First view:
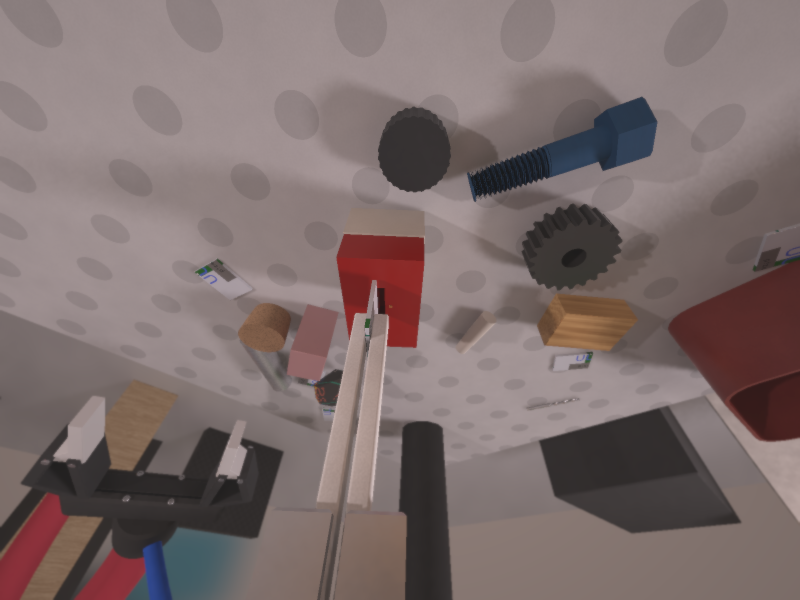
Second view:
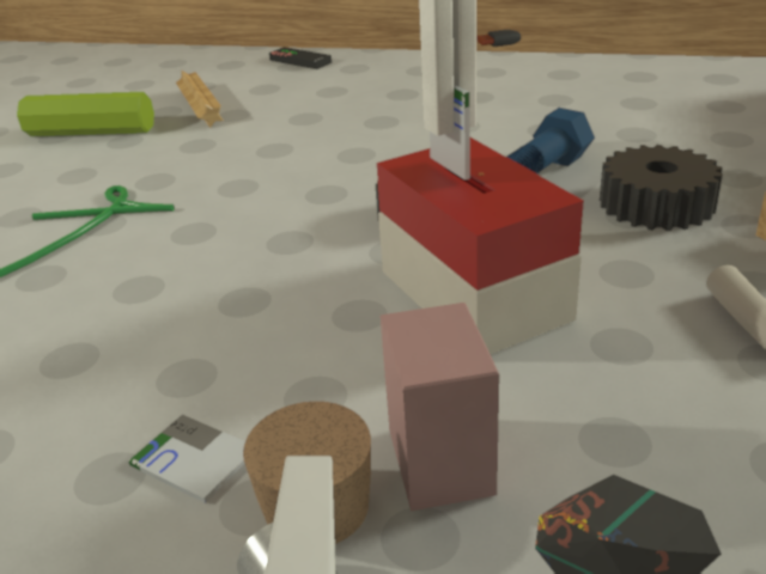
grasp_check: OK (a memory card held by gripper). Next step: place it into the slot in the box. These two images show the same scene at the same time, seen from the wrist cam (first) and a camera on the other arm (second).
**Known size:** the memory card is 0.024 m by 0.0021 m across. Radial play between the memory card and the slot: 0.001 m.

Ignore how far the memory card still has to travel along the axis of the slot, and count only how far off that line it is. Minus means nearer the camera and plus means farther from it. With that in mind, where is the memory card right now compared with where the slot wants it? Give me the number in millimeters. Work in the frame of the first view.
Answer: -8.1 mm
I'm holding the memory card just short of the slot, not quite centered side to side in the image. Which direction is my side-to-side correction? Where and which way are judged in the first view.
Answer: Rightward.
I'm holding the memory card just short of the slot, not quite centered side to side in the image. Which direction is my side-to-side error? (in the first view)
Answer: Leftward.
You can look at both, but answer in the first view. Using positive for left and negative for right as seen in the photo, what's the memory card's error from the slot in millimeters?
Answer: +3.8 mm
